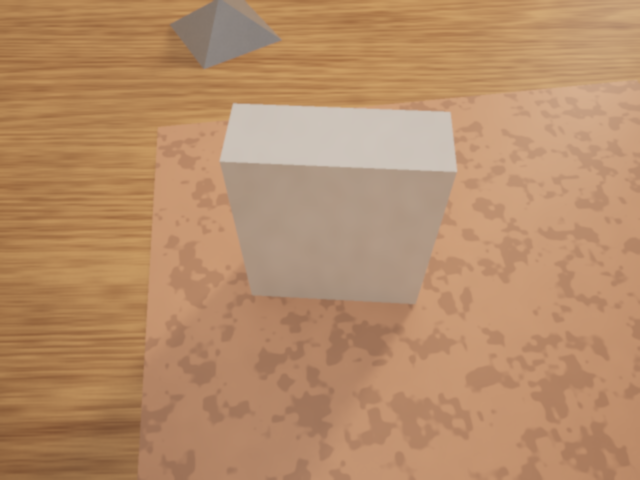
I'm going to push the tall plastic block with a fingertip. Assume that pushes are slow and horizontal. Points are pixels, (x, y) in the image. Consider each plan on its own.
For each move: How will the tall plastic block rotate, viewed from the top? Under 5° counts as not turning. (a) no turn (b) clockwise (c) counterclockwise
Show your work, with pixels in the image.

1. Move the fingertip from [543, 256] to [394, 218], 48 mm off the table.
Center of mass: [336, 217]
The line of the push goes through the center of mass.
That leaves almost no lever to turn it.
Answer: a

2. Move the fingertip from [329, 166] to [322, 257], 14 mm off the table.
Center of mass: [336, 217]
Looking along the push, its line passes 5 mm right of the center of mass.
Pushing on the right turns it counterclockwise.
Answer: c

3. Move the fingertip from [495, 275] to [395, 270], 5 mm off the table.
Center of mass: [336, 217]
The line of the push goes through the center of mass.
That leaves almost no lever to turn it.
Answer: a
